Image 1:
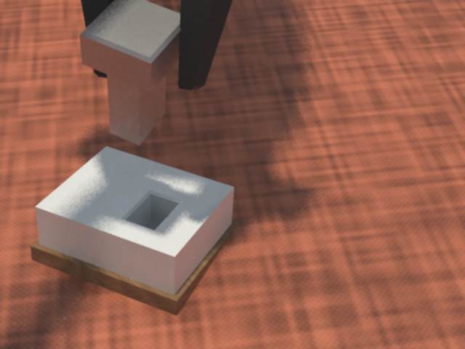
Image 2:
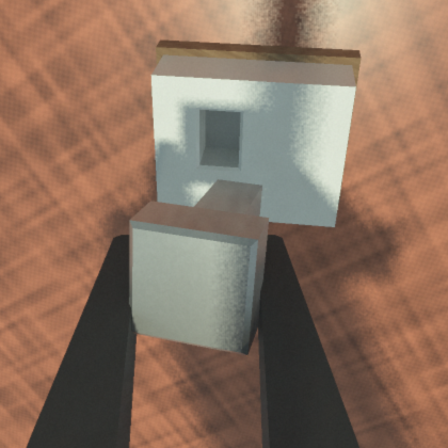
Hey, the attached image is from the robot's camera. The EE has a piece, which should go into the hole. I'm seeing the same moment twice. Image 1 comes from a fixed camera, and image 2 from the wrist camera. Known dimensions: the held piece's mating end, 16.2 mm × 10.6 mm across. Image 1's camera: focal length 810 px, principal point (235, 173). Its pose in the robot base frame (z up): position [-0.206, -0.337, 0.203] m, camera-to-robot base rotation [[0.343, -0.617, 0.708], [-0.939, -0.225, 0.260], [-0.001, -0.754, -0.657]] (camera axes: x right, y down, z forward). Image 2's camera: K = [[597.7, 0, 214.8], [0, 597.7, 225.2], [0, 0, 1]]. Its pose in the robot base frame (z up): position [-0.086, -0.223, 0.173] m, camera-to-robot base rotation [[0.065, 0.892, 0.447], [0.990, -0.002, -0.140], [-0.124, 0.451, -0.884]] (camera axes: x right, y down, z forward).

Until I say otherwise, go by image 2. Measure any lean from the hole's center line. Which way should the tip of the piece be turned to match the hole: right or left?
Left

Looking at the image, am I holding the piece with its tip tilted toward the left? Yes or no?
No

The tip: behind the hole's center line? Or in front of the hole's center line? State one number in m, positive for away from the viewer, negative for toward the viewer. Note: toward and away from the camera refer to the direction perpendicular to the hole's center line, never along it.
0.0034

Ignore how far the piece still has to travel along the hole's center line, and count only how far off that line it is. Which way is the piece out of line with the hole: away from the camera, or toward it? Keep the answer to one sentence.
It is out of line away from the camera.

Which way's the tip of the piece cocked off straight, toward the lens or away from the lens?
Away
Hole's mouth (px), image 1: (152, 209)
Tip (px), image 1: (138, 123)
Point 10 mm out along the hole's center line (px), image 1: (152, 184)
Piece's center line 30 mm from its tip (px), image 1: (136, 50)
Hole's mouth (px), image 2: (219, 140)
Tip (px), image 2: (237, 215)
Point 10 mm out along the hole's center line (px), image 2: (214, 158)
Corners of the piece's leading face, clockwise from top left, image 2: (217, 179), (262, 185), (256, 250), (213, 243)
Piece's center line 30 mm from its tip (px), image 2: (203, 268)
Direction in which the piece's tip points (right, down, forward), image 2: [0.25, -0.35, 0.90]
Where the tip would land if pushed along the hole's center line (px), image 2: (247, 158)
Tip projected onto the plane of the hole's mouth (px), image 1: (139, 195)
